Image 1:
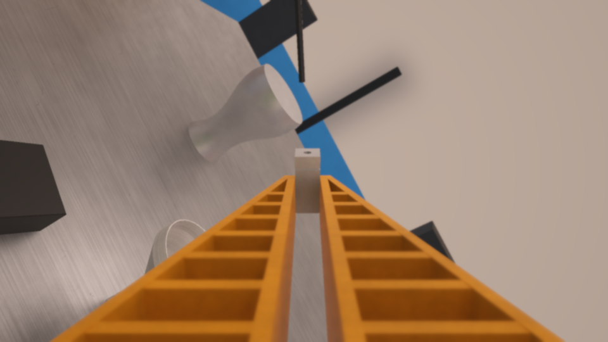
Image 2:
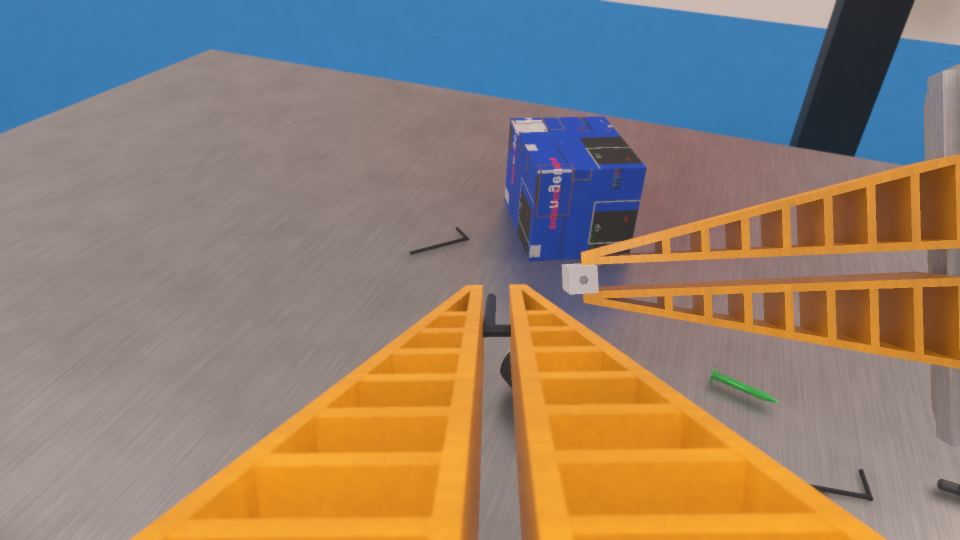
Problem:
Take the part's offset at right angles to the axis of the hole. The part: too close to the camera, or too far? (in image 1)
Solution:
Too far
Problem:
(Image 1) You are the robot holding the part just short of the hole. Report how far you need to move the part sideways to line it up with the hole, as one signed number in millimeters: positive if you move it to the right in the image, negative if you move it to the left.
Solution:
+2 mm
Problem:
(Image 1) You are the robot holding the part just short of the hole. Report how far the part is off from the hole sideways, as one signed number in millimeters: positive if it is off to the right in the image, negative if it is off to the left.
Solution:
-2 mm
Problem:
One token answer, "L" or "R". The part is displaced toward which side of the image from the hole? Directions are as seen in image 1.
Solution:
L
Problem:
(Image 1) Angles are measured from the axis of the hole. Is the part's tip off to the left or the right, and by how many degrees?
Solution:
The right, 2.7°
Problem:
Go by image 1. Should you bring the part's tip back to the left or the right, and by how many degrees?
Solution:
The left, 2.7°
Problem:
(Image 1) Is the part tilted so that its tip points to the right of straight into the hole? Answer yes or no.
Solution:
yes
